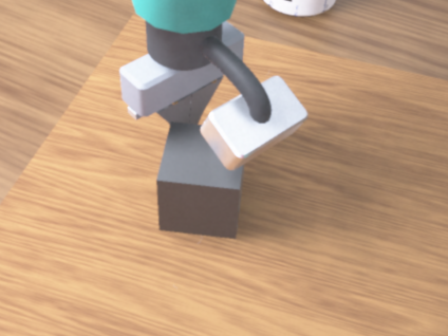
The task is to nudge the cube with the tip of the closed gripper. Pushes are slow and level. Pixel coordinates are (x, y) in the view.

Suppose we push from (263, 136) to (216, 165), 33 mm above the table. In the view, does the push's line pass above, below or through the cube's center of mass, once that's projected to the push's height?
Through it

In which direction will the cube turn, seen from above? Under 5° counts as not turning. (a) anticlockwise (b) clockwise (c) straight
c
